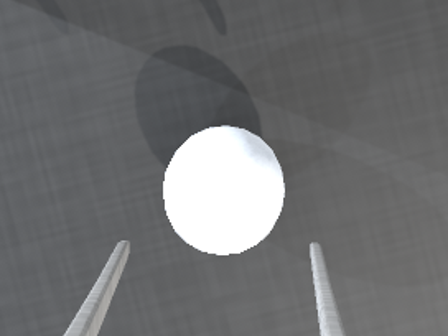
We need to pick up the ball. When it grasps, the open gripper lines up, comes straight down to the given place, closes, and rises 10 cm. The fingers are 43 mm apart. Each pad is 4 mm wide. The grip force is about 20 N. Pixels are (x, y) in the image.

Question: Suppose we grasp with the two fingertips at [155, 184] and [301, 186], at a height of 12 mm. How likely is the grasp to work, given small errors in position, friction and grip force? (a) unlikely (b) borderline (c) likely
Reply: c
